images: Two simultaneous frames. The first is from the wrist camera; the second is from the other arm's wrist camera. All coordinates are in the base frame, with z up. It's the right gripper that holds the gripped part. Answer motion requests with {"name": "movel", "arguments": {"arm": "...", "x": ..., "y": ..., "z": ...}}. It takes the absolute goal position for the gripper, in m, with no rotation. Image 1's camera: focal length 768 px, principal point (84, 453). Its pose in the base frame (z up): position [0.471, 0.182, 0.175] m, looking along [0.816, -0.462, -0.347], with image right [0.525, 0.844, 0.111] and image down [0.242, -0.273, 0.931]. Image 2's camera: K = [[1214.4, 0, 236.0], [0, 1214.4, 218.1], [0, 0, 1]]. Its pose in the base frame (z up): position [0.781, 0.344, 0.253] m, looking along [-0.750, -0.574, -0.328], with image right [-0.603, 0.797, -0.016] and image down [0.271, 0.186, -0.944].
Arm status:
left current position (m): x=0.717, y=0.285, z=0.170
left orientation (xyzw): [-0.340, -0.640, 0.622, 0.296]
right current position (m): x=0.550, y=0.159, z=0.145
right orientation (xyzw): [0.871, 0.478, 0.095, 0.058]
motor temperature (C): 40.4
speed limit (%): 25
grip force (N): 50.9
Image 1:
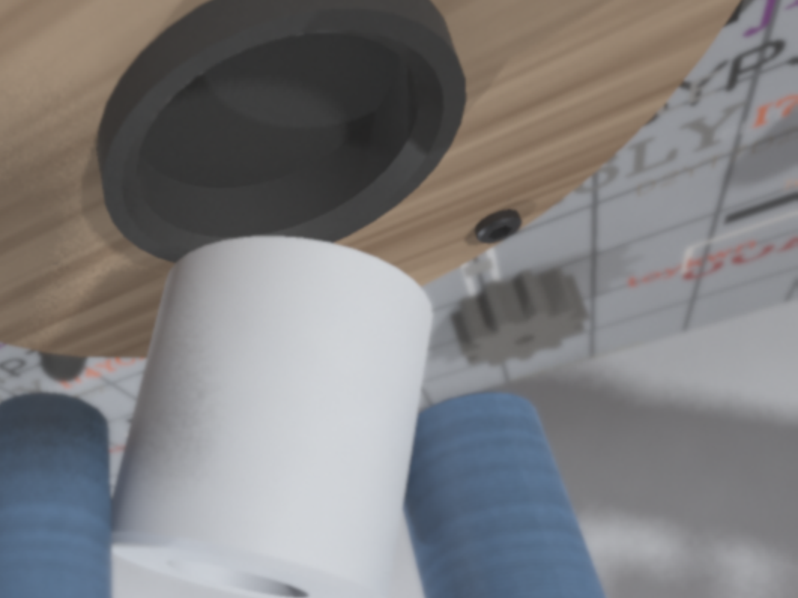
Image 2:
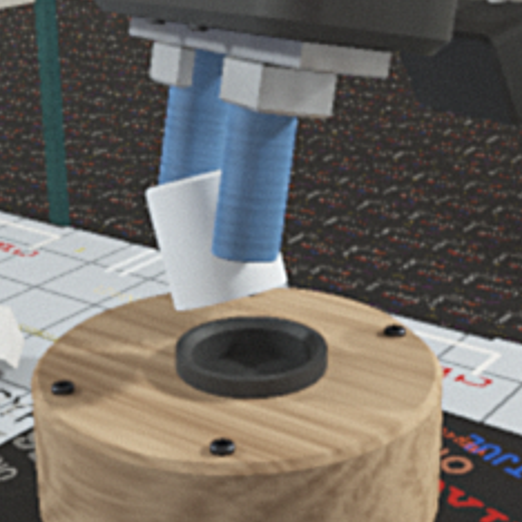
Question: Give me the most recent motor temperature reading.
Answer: 40.4 C
